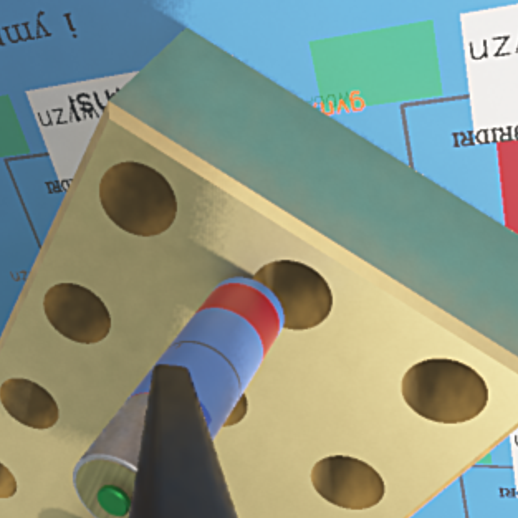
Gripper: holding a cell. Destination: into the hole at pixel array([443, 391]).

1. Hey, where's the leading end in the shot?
(247, 310)
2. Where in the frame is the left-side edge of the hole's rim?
(402, 378)
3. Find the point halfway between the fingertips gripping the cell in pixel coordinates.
(161, 415)
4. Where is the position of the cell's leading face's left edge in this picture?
(211, 297)
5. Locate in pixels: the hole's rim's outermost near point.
(456, 360)
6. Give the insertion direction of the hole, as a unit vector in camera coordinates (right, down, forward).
[0.33, -0.54, 0.78]
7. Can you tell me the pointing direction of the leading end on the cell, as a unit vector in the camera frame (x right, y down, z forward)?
[0.42, -0.48, 0.77]
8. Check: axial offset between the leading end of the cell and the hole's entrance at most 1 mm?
yes
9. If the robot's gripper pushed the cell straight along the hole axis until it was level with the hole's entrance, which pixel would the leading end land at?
(248, 308)
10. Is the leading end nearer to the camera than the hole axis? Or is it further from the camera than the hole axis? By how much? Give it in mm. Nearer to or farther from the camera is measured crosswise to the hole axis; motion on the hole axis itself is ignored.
5 mm nearer
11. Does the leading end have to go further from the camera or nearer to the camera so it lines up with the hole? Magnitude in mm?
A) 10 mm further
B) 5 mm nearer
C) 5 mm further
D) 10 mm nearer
C
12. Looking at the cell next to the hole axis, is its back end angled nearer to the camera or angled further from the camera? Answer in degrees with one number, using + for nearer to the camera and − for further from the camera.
2
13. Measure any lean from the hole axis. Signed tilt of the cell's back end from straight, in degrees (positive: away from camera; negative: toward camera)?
-2°
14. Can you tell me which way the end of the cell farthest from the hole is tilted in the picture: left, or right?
Left
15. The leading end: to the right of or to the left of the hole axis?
left
